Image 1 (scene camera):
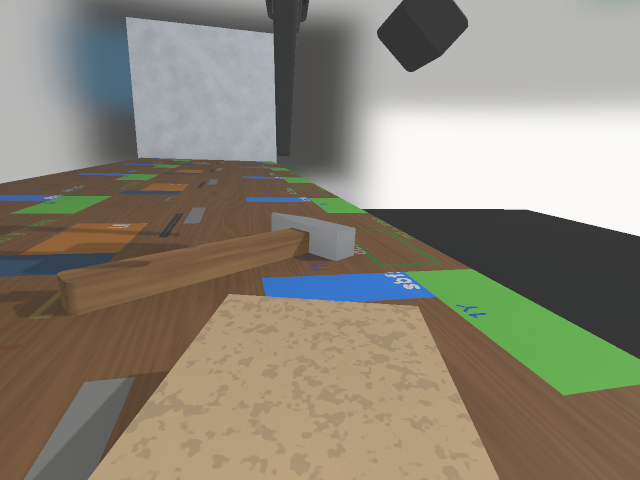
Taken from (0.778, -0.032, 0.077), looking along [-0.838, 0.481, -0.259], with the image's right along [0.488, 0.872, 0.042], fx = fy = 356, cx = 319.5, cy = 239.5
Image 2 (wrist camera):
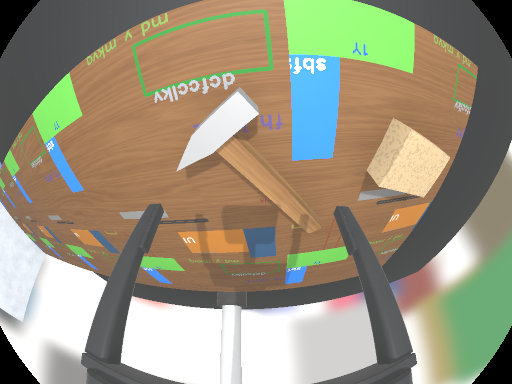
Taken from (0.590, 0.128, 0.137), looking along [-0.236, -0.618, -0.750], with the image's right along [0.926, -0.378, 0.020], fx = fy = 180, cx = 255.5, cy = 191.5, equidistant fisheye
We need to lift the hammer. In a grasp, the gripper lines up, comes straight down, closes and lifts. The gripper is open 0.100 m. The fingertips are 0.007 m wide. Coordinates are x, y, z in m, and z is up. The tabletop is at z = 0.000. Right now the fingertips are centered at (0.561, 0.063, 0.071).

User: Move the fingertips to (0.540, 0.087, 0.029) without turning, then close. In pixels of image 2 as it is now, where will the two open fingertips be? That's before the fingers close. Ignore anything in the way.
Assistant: (146, 152) and (280, 150)

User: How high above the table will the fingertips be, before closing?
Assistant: 0.029 m

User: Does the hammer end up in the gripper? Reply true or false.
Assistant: false
